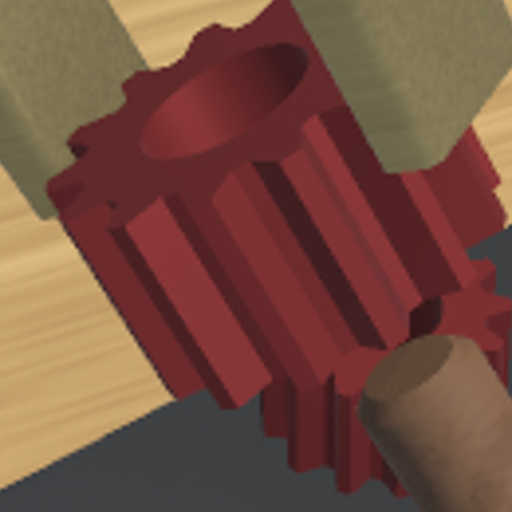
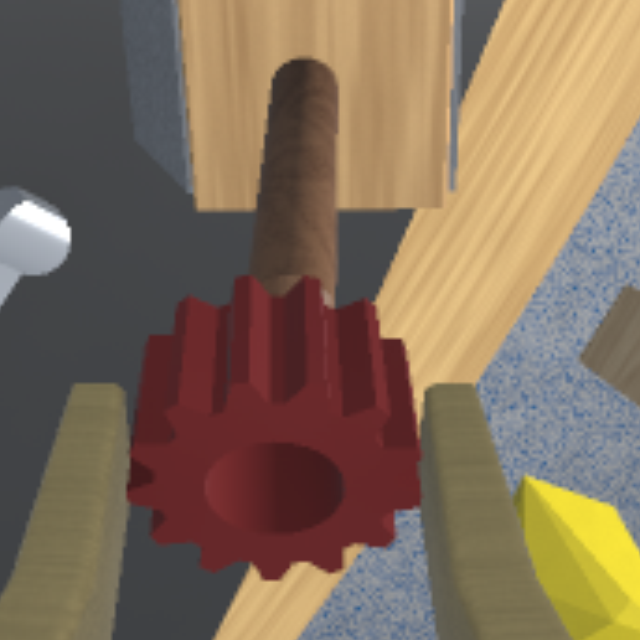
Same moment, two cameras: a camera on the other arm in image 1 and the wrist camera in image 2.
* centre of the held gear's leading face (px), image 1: (329, 280)
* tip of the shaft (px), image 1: (408, 366)
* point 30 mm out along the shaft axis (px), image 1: (215, 66)
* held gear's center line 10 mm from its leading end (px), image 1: (270, 179)
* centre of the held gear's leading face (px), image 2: (274, 380)
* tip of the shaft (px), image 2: (288, 320)
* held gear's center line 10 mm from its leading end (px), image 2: (274, 440)
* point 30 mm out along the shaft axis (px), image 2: (275, 501)
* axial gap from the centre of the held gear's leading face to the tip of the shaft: 10.1 mm
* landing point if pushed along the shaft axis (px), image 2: (279, 326)
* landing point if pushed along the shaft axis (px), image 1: (391, 376)
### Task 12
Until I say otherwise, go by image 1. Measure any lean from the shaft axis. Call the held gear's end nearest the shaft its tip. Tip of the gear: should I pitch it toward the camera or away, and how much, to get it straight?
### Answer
Toward, 2°
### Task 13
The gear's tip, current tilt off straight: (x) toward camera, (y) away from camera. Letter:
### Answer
y
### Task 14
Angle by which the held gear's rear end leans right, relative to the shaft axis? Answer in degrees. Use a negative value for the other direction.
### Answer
2
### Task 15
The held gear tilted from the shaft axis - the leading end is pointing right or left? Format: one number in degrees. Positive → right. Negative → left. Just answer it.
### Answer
-2
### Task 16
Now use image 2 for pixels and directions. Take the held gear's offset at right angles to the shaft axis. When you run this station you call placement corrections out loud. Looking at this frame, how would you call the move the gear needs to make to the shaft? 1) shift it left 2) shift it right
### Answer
2
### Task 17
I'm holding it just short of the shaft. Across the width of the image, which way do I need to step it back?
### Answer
To the right.
